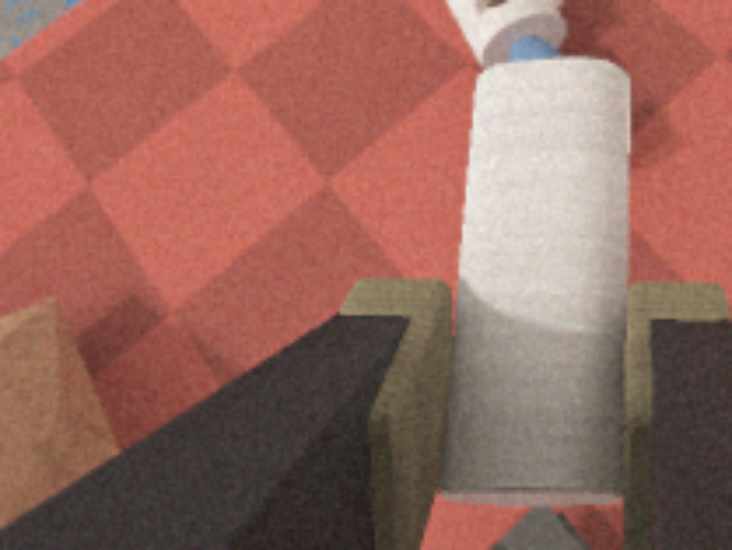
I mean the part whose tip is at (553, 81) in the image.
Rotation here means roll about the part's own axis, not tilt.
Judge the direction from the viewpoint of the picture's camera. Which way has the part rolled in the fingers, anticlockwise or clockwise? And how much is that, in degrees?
11.9 deg anticlockwise
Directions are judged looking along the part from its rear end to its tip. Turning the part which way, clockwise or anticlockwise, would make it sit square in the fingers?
Clockwise
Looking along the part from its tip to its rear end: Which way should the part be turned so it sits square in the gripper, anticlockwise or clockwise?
Anticlockwise
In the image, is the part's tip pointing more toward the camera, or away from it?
Away
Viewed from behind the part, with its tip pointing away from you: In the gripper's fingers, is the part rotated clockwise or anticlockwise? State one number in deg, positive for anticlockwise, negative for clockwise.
+11.9
